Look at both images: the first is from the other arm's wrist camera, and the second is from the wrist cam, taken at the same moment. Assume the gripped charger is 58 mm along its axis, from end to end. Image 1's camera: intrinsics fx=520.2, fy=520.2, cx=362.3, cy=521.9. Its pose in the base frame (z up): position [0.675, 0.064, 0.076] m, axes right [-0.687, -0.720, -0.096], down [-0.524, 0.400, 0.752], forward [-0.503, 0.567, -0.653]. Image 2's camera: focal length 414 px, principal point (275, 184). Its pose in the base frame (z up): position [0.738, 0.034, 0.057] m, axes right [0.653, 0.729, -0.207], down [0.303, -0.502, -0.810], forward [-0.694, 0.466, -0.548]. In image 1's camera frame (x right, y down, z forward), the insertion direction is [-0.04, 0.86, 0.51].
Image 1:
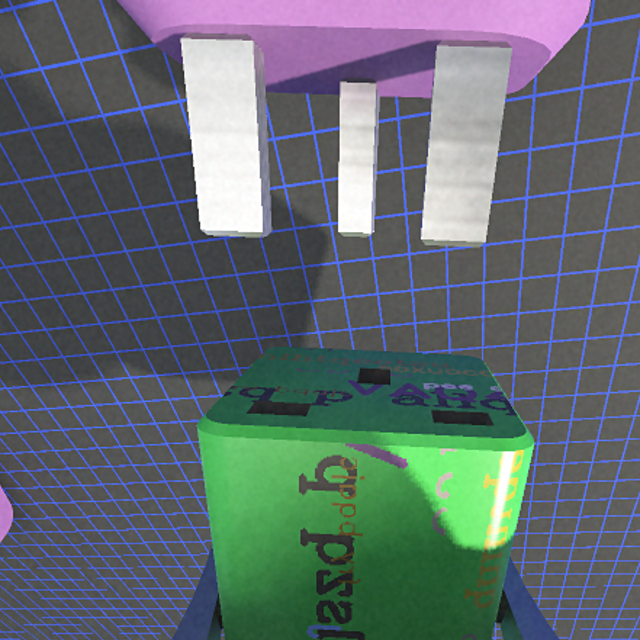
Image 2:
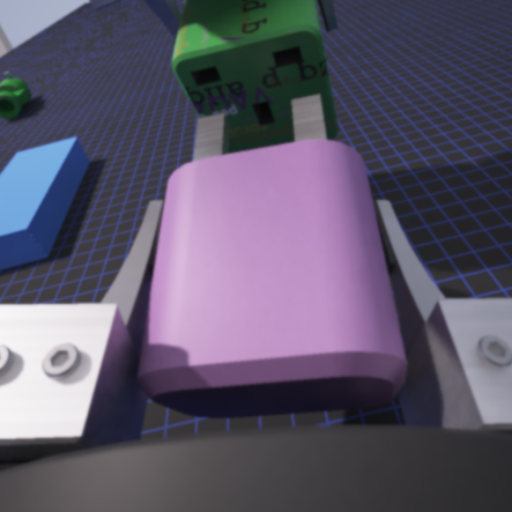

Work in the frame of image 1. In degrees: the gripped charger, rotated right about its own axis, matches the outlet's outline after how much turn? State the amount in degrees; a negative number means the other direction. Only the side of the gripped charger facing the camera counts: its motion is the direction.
1.4
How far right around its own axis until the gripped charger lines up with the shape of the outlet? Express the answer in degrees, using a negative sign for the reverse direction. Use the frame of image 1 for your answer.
1.4
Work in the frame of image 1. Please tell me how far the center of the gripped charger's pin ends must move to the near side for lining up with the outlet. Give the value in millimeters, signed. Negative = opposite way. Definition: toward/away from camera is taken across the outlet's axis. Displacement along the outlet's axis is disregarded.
-0.3
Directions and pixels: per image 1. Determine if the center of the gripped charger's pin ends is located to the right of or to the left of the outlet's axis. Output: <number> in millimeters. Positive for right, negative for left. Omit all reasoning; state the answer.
-3.4
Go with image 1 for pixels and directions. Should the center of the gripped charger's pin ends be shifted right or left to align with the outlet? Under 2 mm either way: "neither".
right
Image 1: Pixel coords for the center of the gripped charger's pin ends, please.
(351, 237)
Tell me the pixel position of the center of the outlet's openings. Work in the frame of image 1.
(372, 390)
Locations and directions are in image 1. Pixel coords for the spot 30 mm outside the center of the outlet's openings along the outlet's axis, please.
(386, 114)
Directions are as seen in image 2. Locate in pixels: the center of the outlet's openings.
(256, 94)
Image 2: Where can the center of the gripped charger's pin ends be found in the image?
(269, 139)
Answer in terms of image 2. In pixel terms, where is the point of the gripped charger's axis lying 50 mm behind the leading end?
(275, 348)
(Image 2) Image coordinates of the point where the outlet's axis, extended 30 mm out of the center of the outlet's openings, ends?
(257, 180)
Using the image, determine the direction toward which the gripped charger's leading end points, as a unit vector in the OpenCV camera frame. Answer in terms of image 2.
[-0.03, -0.80, 0.60]
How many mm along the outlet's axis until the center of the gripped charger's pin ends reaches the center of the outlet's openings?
18.2 mm
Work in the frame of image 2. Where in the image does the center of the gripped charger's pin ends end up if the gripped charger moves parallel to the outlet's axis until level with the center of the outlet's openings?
(267, 90)
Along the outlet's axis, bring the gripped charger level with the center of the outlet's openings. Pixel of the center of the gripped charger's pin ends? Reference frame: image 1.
(348, 390)
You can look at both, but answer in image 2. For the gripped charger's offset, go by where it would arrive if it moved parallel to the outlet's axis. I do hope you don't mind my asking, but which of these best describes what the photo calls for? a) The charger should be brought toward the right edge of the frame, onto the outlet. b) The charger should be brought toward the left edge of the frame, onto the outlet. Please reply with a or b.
b
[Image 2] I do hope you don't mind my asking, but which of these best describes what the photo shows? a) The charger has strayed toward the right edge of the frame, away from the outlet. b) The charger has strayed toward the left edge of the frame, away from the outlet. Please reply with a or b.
a
